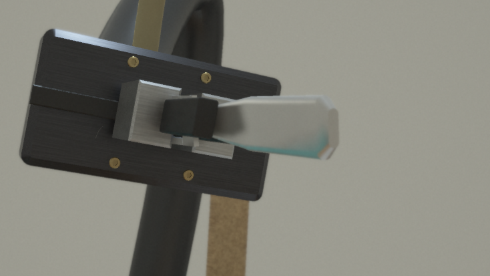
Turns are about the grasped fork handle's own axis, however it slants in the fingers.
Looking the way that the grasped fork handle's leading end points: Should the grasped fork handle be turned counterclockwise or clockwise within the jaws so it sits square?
counterclockwise
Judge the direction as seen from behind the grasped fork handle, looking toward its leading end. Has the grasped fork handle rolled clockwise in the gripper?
yes
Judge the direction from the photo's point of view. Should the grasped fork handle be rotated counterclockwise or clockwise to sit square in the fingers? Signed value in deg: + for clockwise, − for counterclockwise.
13.4
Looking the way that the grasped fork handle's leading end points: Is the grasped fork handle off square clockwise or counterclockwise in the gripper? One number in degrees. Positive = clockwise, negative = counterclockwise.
13.4
